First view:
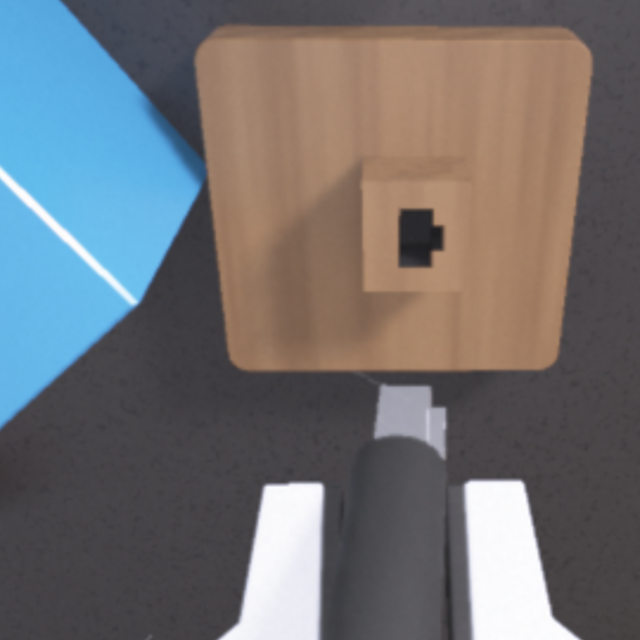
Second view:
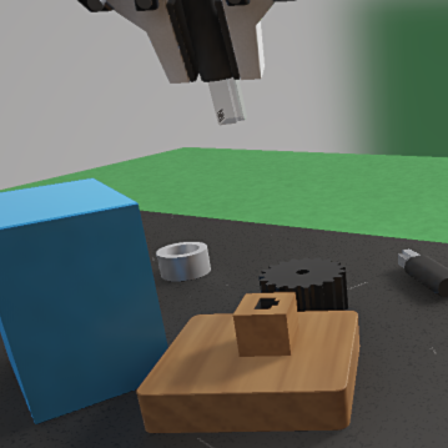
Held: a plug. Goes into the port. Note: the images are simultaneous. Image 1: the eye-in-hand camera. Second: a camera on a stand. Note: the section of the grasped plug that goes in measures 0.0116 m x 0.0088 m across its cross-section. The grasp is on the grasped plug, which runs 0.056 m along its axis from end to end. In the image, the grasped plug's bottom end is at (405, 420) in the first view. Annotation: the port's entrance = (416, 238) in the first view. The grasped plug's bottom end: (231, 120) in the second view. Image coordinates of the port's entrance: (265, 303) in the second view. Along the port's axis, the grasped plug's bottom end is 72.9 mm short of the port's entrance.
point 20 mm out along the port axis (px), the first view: (419, 274)
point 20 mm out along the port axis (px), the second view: (259, 257)
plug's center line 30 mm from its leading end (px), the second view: (210, 31)
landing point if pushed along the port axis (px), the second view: (256, 304)
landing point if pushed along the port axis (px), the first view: (399, 242)
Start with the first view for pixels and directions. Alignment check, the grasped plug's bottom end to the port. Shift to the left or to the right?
right
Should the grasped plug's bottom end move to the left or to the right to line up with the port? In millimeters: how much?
right, 3.5 mm
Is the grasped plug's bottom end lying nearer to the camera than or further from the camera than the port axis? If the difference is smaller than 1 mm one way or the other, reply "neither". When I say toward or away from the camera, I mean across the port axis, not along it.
neither
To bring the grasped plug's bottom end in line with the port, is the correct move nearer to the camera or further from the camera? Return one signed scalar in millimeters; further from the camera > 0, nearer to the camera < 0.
-0.7
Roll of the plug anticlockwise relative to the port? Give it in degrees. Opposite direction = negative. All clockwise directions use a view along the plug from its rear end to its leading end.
+1
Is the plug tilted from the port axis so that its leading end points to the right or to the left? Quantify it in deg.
right, 5°
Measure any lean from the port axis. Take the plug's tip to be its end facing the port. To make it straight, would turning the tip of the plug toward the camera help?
No
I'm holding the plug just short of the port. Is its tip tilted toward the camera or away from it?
Toward the camera.
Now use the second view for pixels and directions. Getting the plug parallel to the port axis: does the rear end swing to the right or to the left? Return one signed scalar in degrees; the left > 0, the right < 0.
-6
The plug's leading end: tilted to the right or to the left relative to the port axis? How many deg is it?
right, 6°
